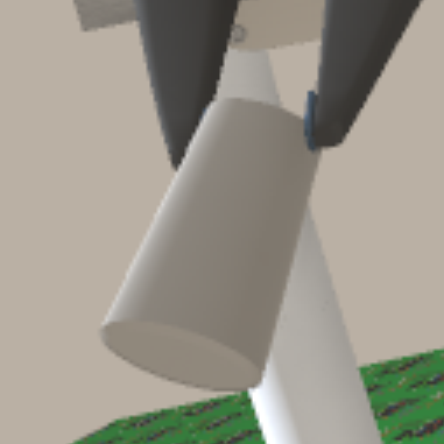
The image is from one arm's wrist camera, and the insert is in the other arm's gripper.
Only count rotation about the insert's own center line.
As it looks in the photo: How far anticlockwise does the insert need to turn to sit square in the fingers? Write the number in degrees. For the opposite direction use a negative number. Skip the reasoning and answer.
28
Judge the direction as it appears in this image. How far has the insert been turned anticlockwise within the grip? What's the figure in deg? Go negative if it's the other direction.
-28
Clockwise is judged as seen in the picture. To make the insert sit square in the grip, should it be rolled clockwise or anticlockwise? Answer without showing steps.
anticlockwise
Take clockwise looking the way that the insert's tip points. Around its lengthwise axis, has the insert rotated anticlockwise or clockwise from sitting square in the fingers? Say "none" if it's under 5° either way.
anticlockwise
